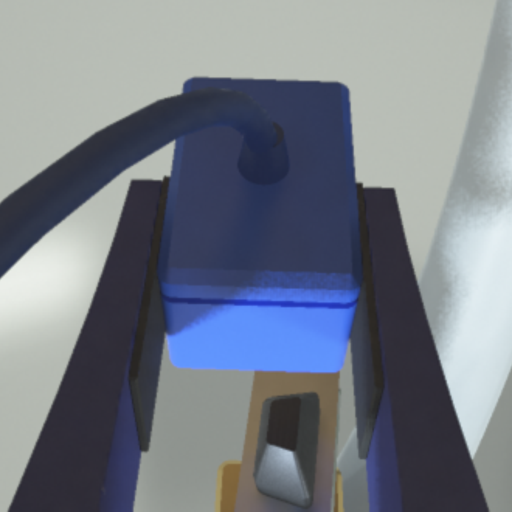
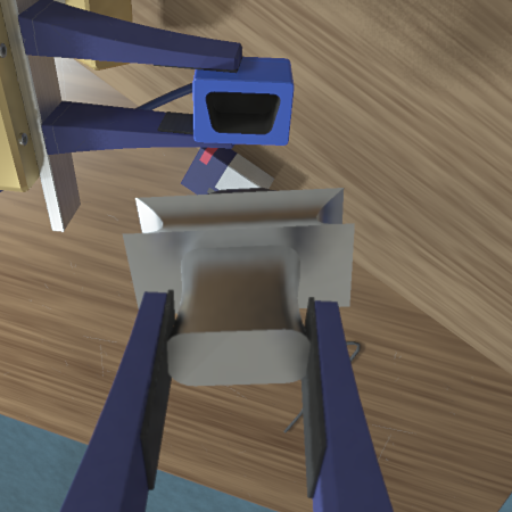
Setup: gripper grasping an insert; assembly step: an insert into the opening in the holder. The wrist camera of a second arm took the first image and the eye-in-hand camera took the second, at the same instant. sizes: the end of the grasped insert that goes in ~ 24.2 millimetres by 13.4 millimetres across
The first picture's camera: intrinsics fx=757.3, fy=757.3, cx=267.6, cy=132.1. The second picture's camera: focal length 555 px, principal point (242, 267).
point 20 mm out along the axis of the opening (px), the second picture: (241, 140)
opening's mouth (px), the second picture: (242, 113)
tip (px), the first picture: (283, 422)
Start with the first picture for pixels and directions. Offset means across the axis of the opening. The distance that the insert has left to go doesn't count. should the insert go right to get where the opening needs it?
no
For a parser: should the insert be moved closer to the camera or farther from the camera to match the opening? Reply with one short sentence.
It should be moved closer to the camera.
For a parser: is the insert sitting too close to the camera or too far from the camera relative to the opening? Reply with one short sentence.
It is too far from the camera.
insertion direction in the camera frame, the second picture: [0.01, -0.65, 0.76]
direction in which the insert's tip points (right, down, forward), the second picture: [0.02, -0.57, 0.82]
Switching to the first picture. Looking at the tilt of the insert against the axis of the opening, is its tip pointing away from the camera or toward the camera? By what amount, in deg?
0°
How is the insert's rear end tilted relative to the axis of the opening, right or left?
right
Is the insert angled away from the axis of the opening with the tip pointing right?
no
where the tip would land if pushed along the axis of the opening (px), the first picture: (300, 261)
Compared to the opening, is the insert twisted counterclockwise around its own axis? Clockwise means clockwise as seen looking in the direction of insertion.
yes
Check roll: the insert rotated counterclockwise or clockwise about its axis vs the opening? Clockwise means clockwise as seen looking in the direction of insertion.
counterclockwise
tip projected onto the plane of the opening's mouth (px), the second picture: (244, 97)
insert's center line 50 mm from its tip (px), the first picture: (296, 497)
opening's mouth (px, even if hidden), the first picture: (260, 263)
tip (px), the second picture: (242, 199)
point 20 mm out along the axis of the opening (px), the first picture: (258, 325)
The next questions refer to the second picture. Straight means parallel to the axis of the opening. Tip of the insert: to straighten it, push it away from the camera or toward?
Toward
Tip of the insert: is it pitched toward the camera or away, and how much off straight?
Away, 6°
